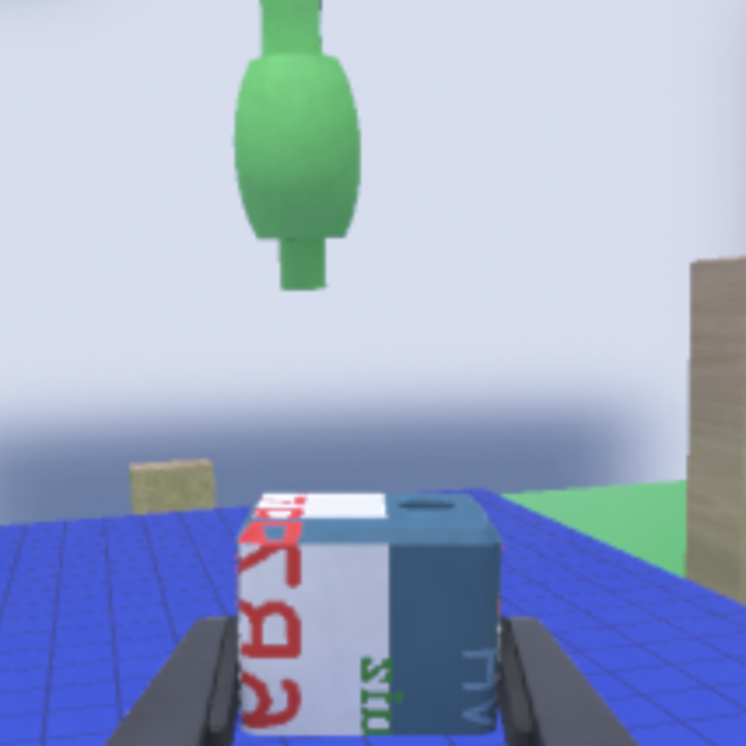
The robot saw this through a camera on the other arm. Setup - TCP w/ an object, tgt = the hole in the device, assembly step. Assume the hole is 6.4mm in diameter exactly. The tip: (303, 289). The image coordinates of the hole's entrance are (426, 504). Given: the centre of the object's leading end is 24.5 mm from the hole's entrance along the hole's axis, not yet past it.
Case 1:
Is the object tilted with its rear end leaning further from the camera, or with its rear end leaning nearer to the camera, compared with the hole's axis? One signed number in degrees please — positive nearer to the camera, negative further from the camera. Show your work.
If it were straight, the object would be seen about 91° from end-on
It's seen about 88° from end-on
Its rear end leans 91 - 88 = 3° nearer to the camera, so its tip points further from the camera
Answer: 3
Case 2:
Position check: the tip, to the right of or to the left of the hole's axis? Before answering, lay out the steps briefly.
Tip at (303, 289), hole at (426, 504)
Gap along the axis ≈ 24.5 mm
Pushed straight in, it lands at (305, 479)
Its miss has a component of 120.6 px to the left
Scale that way ≈ 8.15 px/mm
Offset = 120.6 / 8.15 = 14.8 mm
Answer: Left
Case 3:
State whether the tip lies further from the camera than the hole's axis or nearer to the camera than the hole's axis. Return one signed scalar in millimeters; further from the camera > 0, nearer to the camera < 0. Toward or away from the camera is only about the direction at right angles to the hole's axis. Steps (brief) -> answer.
Tip at (303, 289), hole at (426, 504)
Gap along the axis ≈ 24.5 mm
Pushed straight in, it lands at (305, 479)
Its miss has a component of 24.7 px further from the camera
Scale that way ≈ 1.4 px/mm
Offset = 24.7 / 1.4 = 17.6 mm
Answer: 17.6
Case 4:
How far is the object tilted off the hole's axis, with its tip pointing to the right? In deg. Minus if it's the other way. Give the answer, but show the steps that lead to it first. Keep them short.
Tip at (303, 289)
30 mm back along its center line: (292, 38)
If it were straight, that would be at (301, 40)
The difference has a component of 8.1 px to the left
At about 8.21 px/mm, that's 8.1 / 8.21 = 1.0 mm
Its rear end leans asin(1.0 / 30) = 2° that way, so its tip points to the right
Answer: 2
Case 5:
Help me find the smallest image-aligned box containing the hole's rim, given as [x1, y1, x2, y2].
[398, 499, 454, 509]
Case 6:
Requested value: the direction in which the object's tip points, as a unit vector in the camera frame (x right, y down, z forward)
[0.04, 0.98, 0.21]
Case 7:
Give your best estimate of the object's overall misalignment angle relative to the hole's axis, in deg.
3
